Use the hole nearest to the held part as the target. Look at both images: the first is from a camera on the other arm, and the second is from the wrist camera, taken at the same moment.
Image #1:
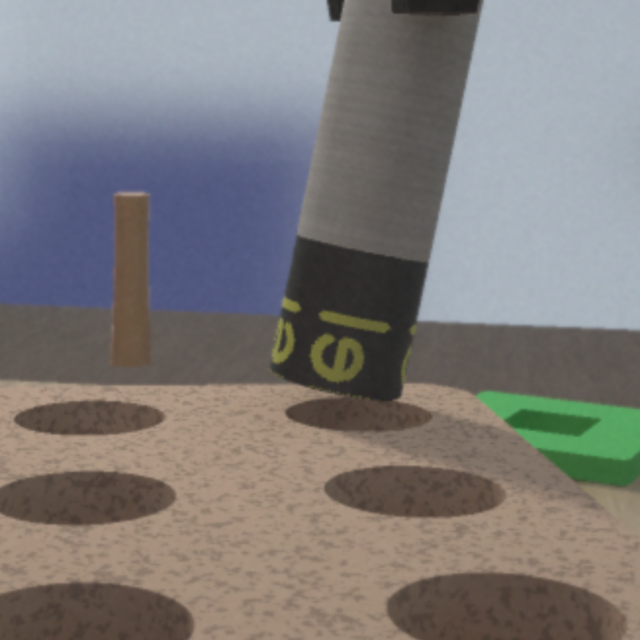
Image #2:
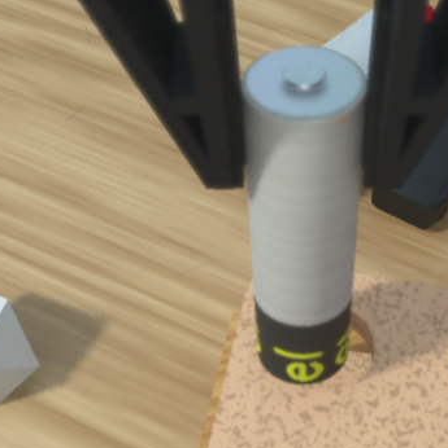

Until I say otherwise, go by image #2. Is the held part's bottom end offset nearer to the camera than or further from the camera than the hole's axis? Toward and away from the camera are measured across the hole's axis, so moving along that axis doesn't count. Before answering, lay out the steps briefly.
Image #2: tip at [302, 348], hole at [326, 346]
Image #1: tip at [334, 385], hole at [358, 413]
Let g be the gap along the axis, d the offset away from image #2's camera, and s the offset to the right in image #2
s ≈ -4.8 mm
In image #2 it looks -0.6 mm out along the axis: 0.43 g + 0.9 d + 0.03 s = -0.6
In image #1 it looks 3.8 mm out along the axis: 0.97 g + 0.07 d - 0.22 s = 3.8
Solving: g = 3.0 mm, d = -1.9 mm
Final answer: nearer
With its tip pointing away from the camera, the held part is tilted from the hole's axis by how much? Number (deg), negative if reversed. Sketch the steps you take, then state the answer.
If it were straight, the held part would be seen about 25° from end-on
It's seen about 36° from end-on
Its tail end leans 36 - 25 = 11° further from the camera, so its tip points nearer to the camera
Final answer: -11
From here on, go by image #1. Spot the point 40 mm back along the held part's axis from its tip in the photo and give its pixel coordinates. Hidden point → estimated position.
[394, 95]
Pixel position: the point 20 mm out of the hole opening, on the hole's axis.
[361, 264]
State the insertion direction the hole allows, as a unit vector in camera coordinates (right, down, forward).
[-0.01, 1.00, 0.08]
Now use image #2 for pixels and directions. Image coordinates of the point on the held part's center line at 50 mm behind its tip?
[303, 159]
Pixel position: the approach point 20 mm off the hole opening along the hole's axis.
[329, 300]
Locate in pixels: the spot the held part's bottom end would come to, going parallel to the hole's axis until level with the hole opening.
[302, 354]
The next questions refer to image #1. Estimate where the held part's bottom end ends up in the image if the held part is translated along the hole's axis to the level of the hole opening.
[334, 406]
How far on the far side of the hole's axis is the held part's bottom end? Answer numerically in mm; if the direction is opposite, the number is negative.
+4.0
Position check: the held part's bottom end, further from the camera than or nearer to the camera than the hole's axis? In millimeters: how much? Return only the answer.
further, 4.0 mm
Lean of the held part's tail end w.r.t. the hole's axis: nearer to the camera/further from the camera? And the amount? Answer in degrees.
further, 4°
